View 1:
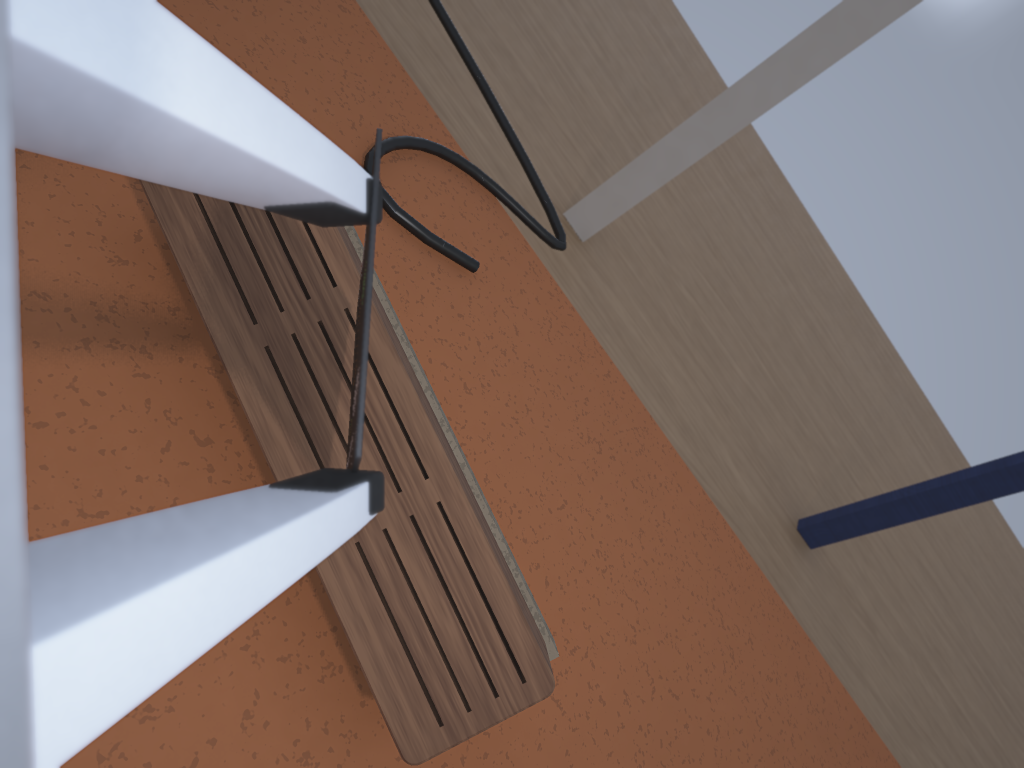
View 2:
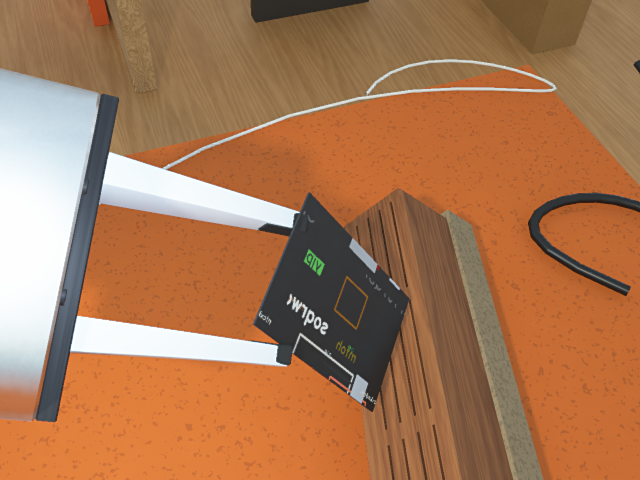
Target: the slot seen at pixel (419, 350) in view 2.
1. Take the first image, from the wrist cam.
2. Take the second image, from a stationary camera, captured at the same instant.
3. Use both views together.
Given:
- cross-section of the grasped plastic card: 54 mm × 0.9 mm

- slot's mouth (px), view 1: (385, 392)
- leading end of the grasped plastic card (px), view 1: (352, 403)
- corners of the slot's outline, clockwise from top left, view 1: (345, 312), (349, 310), (427, 474), (423, 476)
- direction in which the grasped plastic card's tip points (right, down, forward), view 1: [-0.25, 0.24, 0.94]
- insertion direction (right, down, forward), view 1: [-0.02, 0.11, 0.99]
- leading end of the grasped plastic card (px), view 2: (391, 353)
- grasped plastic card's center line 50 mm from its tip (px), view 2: (333, 301)
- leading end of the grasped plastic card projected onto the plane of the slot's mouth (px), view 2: (404, 359)
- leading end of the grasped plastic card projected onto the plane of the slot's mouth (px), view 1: (359, 406)

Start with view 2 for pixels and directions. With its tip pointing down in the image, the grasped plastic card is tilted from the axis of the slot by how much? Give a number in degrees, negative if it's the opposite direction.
11

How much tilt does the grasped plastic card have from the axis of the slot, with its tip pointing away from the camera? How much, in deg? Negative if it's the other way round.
11

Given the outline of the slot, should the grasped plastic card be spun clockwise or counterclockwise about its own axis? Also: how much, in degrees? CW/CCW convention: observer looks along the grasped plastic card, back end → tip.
counterclockwise, 28 degrees

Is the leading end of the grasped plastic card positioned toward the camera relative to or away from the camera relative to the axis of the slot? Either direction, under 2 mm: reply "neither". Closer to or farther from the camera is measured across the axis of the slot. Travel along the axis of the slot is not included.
away

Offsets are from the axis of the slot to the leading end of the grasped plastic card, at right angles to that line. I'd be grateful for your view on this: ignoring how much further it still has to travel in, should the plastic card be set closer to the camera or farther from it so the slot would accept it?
closer

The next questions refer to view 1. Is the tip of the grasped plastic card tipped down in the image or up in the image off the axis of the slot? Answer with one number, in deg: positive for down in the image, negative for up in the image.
8

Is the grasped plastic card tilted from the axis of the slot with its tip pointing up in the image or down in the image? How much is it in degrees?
down, 8 degrees
